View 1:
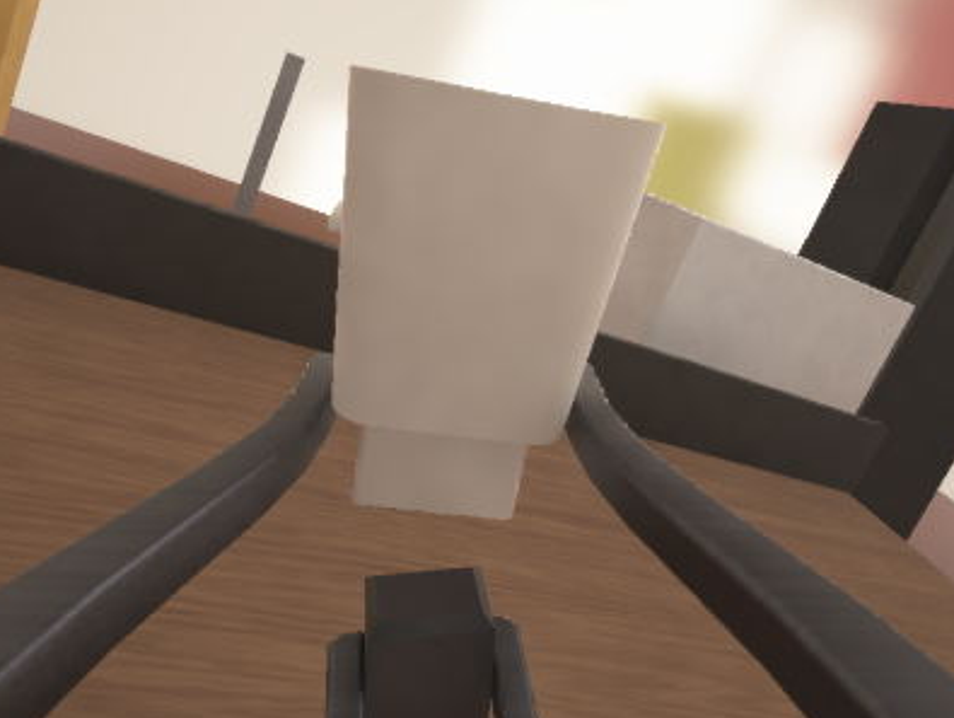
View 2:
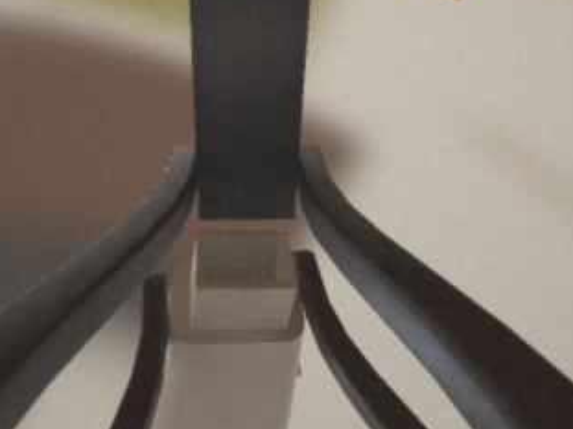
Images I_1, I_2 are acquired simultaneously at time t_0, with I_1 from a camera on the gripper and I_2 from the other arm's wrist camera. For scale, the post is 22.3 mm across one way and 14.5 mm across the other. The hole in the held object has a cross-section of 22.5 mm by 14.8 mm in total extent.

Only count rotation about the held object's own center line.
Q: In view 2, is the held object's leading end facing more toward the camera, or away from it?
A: Toward

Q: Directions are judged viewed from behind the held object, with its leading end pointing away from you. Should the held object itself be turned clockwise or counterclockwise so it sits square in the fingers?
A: Clockwise
